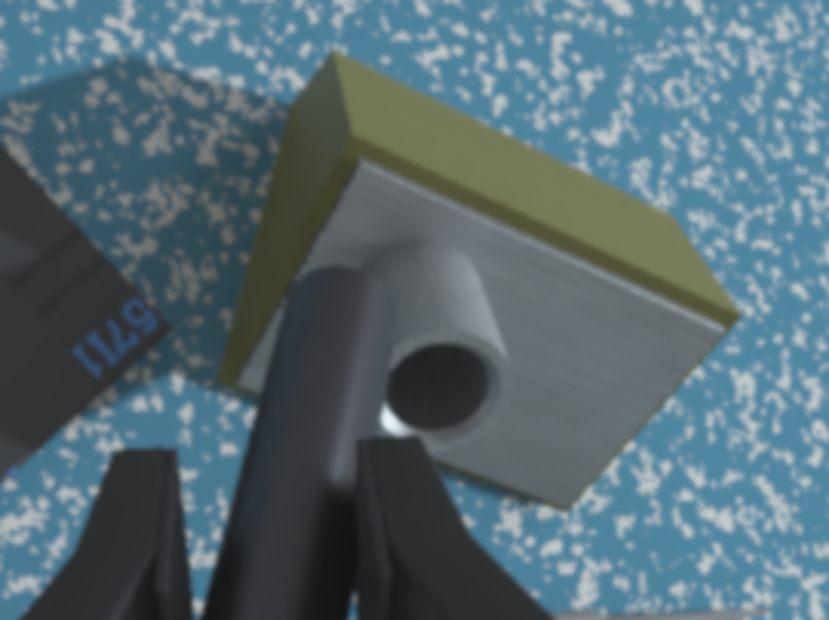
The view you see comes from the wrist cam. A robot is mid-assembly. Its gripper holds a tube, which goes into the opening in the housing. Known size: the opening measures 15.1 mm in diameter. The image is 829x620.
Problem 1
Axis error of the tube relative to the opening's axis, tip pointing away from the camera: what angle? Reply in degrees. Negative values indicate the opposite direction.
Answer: -5

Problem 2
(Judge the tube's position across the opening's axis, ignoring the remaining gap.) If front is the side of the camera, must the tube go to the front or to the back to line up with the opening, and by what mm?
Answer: To the back, 23.3 mm.

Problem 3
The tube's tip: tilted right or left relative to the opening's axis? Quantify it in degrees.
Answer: right, 14°

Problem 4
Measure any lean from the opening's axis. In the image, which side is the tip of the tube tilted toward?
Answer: Right

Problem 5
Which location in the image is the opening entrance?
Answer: (437, 394)

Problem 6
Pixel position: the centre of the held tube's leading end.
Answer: (341, 312)

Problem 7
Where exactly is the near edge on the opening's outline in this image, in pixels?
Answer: (429, 351)

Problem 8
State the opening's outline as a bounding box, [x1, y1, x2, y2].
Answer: [384, 349, 491, 436]

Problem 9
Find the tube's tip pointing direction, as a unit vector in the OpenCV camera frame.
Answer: [0.20, -0.74, 0.64]

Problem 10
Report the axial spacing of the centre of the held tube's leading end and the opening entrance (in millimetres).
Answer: 10.4 mm

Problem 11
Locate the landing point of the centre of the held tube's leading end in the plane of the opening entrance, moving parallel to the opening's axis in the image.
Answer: (334, 269)
